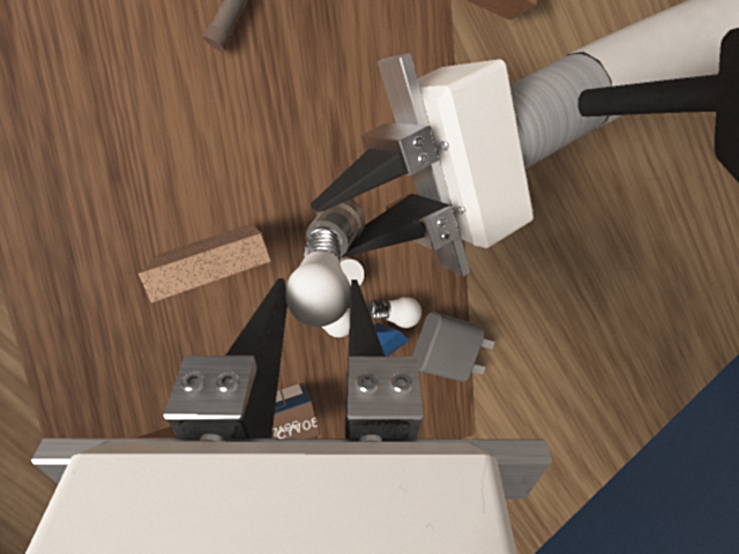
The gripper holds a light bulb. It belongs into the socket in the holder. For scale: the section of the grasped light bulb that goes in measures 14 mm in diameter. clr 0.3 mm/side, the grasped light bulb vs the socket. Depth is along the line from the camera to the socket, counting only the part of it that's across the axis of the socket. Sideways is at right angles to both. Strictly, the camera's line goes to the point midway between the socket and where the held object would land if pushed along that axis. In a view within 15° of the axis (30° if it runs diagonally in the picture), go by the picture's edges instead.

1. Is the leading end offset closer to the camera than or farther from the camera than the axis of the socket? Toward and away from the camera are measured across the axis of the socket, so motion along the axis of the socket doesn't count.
closer
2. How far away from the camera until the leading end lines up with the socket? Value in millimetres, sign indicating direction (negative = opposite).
18.3
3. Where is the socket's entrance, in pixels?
[326, 240]
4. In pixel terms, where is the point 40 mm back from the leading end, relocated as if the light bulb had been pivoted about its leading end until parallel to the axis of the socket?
[280, 303]
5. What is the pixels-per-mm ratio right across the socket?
2.2
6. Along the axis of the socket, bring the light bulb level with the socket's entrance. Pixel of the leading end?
[344, 212]
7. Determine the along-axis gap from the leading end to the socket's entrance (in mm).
24.7 mm
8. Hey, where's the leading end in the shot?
[324, 241]
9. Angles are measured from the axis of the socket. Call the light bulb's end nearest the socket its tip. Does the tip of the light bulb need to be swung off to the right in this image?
Yes.
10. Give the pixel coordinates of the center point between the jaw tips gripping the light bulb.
[318, 290]
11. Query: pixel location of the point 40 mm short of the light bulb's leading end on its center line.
[316, 318]
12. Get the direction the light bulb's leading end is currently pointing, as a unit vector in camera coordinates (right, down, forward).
[-0.01, -0.69, 0.72]
